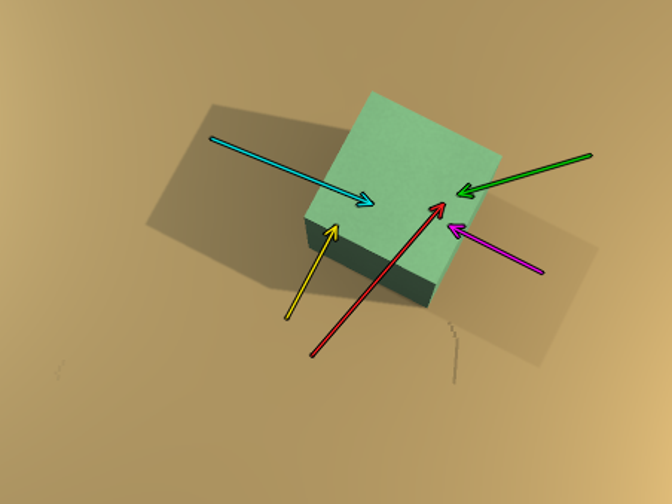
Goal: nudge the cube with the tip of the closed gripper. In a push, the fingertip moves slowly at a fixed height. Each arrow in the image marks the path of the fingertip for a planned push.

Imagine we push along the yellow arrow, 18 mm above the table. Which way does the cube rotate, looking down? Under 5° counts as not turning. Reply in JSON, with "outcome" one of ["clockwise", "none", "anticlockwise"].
{"outcome": "clockwise"}

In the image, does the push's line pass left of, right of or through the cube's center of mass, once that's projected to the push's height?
Left of it

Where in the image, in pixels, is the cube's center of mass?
[400, 204]

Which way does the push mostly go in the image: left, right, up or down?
up
